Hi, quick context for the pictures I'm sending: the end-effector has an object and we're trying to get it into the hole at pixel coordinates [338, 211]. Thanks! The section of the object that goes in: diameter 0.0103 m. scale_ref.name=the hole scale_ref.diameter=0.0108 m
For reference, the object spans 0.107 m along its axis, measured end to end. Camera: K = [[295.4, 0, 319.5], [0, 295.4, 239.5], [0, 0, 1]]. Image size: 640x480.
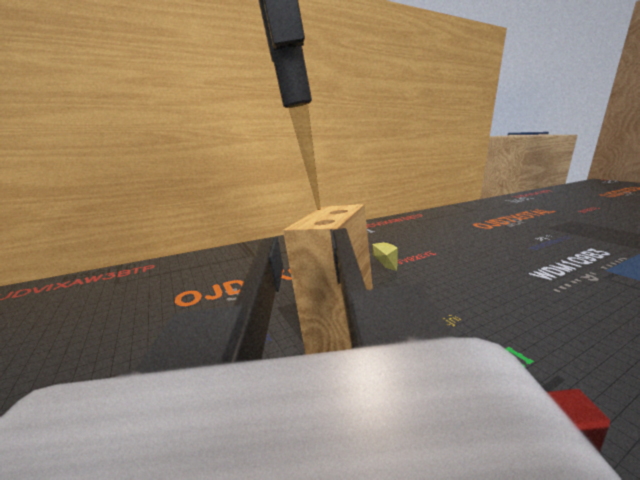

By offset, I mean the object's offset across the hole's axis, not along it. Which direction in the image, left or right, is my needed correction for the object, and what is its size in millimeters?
Right, 10.9 mm
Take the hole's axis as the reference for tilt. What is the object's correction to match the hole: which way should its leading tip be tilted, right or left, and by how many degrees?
Left, 3 degrees
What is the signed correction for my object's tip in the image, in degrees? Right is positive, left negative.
-3°
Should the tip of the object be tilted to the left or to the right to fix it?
The tip should be tilted to the left.
